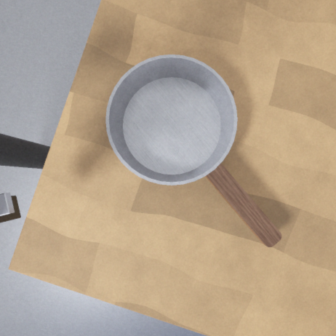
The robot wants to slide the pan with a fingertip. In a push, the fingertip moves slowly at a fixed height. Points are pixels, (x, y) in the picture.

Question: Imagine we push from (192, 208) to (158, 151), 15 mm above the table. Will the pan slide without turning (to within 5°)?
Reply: No.
